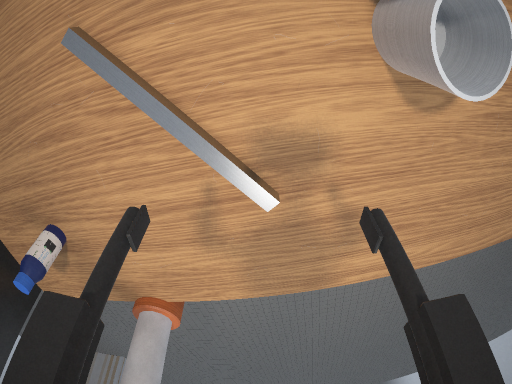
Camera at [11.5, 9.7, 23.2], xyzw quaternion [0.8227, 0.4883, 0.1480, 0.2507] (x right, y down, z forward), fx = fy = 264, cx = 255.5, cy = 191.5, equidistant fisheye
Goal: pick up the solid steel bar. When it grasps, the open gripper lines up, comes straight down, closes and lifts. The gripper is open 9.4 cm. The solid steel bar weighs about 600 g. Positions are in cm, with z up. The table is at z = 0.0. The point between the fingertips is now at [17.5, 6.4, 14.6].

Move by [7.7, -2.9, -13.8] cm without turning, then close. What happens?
It swings in the fingers, since they grip too far from its center of mass.
